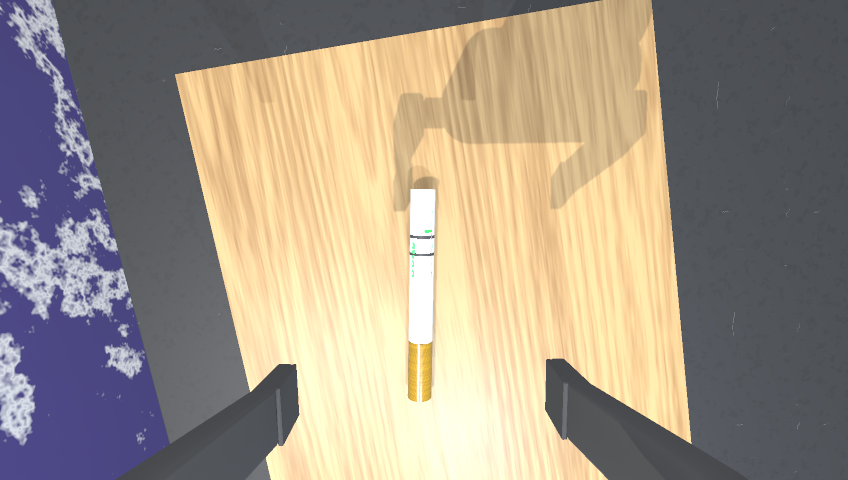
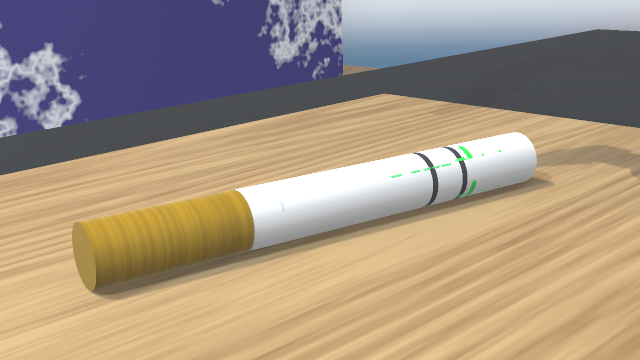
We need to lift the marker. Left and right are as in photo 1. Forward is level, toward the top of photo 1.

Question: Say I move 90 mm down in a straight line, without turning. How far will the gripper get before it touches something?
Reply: All the way
